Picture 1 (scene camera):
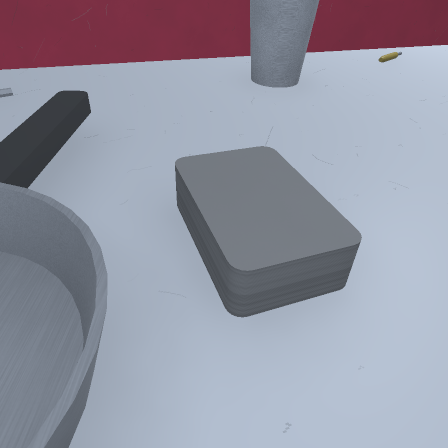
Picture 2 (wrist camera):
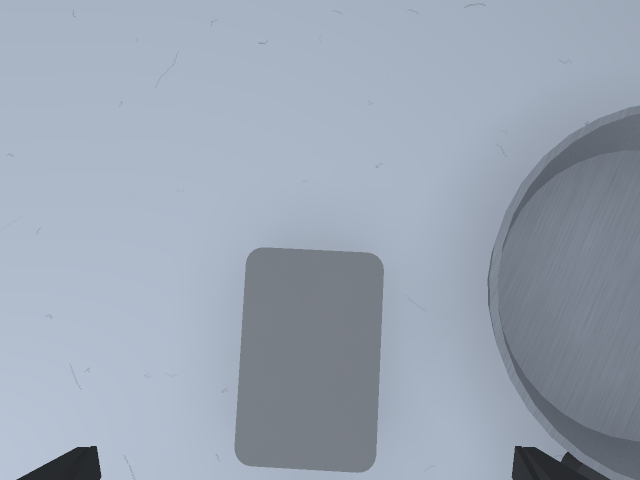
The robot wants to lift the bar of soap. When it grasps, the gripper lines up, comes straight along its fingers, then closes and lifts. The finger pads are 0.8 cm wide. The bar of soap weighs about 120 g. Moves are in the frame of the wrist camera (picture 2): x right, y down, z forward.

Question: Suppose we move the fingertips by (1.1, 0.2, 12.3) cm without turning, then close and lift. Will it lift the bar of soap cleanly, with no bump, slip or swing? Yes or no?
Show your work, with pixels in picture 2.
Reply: Open fingertips: (238, 349) and (433, 348)
Their height above the table: 1.1 cm
Way in: clear.
The fingers overlap it by 1.9 cm from their tips.
Width at the pads: 6.0 cm
Once gripped, the pads press on it head-on.
Weight: about 120 g
Center of mass: (311, 353)
The pads can hold that.
Answer: Yes

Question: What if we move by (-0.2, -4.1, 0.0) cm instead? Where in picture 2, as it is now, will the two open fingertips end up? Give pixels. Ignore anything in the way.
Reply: (90, 272) and (503, 269)

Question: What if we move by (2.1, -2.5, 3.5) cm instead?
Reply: (224, 320) and (538, 318)

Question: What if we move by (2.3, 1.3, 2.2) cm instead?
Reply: (225, 474) and (570, 474)

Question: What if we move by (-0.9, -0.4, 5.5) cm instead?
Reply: (145, 375) and (420, 374)

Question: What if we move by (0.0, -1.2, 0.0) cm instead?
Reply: (99, 406) and (513, 405)

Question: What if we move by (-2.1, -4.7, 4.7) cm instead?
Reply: (97, 245) and (385, 243)
